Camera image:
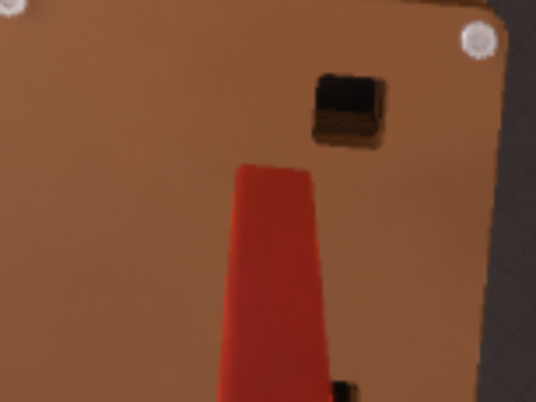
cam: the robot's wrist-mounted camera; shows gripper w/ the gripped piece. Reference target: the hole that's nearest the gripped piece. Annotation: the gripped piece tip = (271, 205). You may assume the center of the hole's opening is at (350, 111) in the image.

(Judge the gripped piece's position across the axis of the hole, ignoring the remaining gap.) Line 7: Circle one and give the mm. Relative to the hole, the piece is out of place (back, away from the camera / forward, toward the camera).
Back, away from the camera, 6.0 mm
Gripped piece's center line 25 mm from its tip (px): (271, 271)
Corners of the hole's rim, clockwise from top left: (317, 72), (389, 79), (382, 150), (311, 144)
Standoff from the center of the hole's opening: 25.5 mm
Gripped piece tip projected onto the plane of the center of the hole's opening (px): (271, 152)
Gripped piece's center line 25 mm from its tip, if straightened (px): (271, 271)
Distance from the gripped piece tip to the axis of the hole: 16.1 mm
